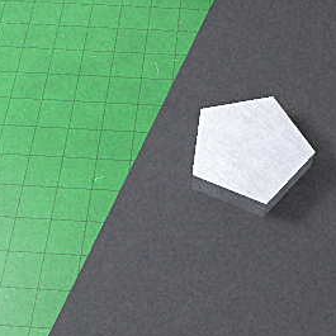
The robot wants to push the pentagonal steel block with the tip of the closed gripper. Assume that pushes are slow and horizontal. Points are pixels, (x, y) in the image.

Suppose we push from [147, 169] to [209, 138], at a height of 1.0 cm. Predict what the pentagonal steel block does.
It slides, and turns clockwise by about 20° (seen from above).
